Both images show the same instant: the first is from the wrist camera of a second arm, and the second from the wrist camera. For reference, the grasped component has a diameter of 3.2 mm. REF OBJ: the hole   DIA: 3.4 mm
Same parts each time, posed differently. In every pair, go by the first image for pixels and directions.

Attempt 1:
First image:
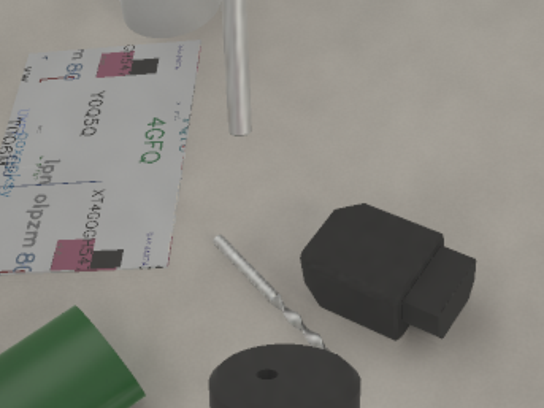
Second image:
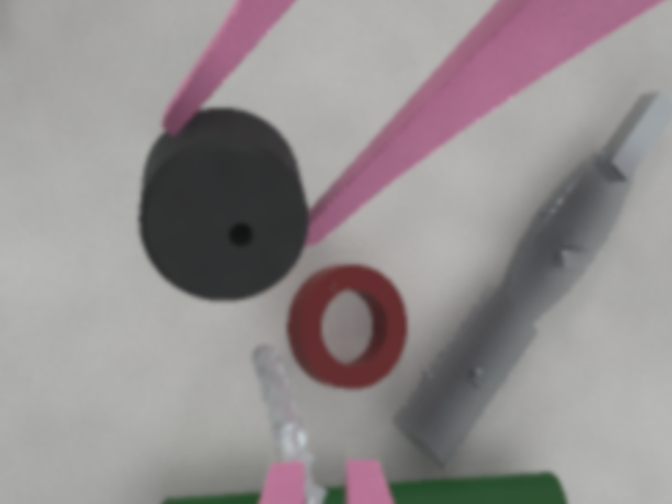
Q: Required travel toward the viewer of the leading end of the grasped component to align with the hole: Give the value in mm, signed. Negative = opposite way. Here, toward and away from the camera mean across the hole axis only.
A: 1.5
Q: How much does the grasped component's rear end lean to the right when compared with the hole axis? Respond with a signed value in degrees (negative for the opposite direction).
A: -1
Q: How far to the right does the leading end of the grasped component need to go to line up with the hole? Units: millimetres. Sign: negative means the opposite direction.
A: 3.2
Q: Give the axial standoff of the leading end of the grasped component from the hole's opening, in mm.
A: 35.7

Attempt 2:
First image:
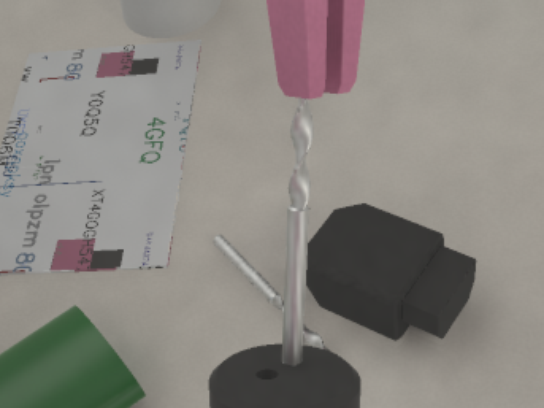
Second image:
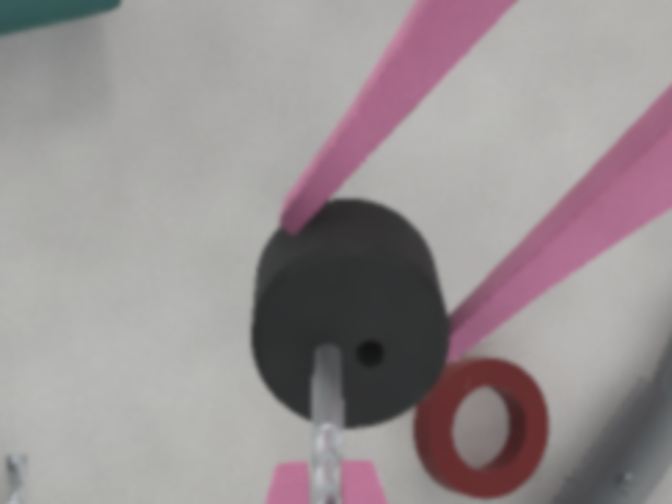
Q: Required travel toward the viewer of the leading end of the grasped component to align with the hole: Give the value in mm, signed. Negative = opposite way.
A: 3.3
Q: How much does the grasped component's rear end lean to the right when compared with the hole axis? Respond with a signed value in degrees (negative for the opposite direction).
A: 2
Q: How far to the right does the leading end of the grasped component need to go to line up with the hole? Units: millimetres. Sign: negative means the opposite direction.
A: -3.7
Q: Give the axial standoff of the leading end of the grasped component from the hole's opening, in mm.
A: 0.4

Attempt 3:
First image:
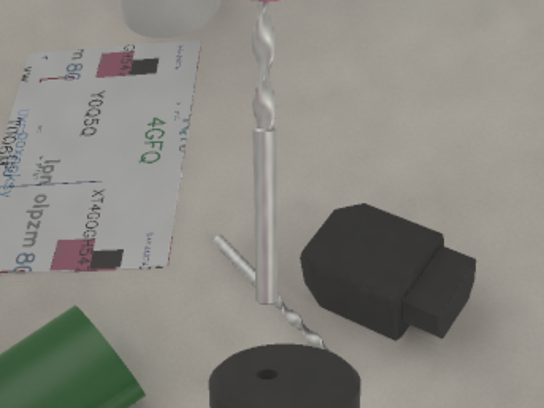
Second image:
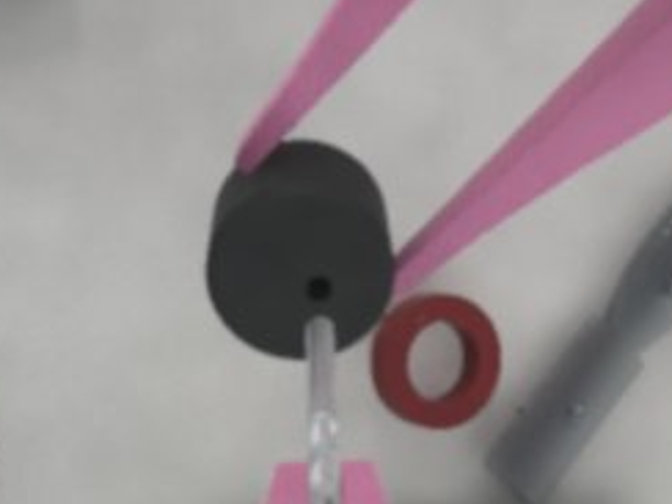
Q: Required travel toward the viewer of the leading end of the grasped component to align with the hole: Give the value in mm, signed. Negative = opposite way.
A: 0.0
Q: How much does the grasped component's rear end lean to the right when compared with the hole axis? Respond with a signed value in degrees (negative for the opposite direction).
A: 0
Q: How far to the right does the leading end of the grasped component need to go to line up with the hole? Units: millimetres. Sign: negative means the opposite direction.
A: 0.0
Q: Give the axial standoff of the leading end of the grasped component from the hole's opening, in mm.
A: 11.9
